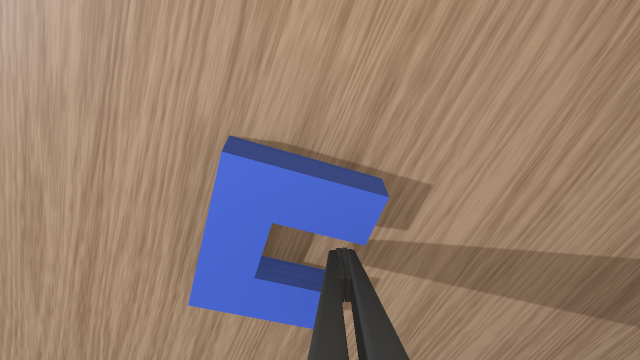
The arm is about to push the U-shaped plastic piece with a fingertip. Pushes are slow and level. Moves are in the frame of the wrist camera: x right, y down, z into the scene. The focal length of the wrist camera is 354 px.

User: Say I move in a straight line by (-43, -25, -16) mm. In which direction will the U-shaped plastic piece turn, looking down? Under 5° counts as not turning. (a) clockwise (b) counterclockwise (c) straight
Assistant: b

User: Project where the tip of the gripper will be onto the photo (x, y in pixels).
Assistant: (223, 199)

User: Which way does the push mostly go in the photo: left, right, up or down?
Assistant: left

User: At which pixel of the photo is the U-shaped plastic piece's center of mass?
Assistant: (272, 242)
